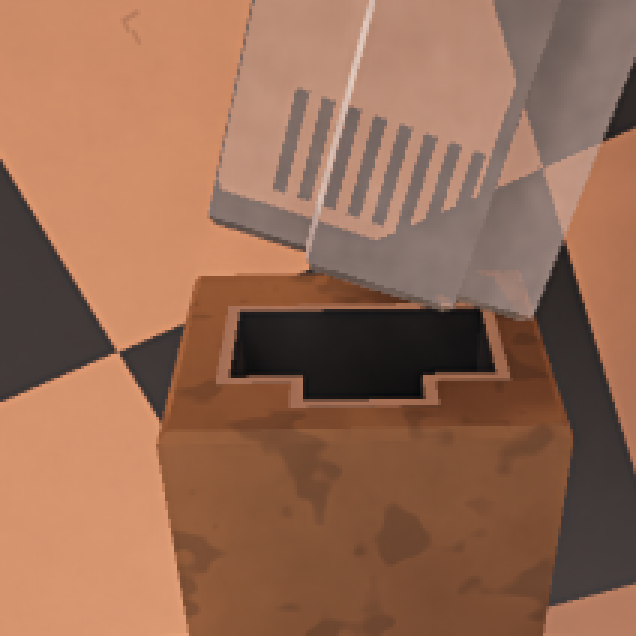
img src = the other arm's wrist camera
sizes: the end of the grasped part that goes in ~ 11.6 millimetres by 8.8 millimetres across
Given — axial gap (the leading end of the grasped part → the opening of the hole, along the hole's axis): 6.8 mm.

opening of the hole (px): (361, 341)
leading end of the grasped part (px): (367, 253)
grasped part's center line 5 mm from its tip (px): (411, 102)
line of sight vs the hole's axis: 65°
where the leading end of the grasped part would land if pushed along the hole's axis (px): (368, 422)
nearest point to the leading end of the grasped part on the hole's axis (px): (360, 184)
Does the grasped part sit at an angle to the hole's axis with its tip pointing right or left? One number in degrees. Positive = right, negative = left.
-18
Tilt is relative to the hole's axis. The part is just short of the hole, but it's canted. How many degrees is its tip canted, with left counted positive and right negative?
+18°
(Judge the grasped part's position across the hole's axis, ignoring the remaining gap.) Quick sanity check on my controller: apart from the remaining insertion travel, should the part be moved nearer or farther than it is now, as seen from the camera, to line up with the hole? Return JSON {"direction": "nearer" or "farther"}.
{"direction": "farther"}
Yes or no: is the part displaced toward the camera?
Yes
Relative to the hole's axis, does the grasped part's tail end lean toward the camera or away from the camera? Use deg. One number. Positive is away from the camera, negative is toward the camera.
9
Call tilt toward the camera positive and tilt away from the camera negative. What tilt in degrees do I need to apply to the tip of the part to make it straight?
-9°
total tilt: 20°
